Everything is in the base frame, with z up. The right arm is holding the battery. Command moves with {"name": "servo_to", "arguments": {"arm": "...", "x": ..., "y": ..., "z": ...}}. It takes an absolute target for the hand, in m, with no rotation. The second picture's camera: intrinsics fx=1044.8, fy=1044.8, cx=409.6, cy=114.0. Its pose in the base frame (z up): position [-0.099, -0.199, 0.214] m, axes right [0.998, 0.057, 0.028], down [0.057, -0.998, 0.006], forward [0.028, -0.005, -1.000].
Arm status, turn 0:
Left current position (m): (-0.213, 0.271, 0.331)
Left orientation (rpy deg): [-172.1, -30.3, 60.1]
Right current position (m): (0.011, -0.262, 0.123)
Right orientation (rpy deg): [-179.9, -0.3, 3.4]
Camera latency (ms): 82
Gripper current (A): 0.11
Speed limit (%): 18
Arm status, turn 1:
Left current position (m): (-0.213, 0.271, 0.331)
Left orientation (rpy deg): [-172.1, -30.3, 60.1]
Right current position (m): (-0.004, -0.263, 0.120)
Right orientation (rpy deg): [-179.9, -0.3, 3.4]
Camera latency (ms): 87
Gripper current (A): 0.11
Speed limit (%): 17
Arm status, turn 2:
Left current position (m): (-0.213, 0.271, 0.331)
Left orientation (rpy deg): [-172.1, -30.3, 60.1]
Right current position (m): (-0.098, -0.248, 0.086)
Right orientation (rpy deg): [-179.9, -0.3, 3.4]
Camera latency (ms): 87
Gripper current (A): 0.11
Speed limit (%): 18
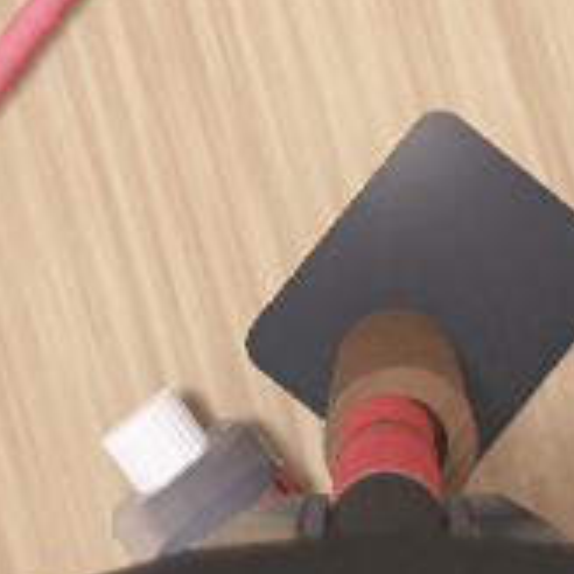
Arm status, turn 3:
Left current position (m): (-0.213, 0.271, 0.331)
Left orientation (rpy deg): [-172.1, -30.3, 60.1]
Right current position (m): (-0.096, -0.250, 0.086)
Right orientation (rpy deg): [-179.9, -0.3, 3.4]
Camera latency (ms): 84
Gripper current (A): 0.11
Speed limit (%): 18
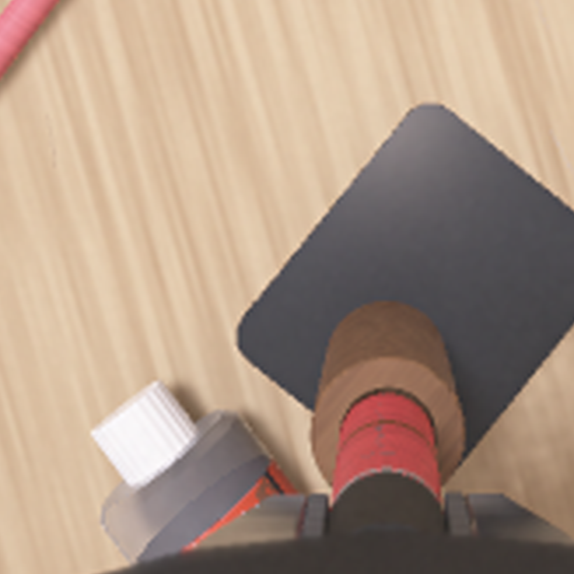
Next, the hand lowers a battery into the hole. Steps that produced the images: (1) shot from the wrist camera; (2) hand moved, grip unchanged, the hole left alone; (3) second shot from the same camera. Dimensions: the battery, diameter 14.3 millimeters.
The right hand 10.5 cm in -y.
{"name": "servo_to", "arguments": {"arm": "right", "x": -0.096, "y": -0.355, "z": 0.086}}

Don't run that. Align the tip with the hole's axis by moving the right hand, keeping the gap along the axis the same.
{"name": "servo_to", "arguments": {"arm": "right", "x": -0.096, "y": -0.250, "z": 0.086}}

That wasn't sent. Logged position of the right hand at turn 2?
(-0.098, -0.248, 0.086)

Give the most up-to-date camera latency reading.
84 ms
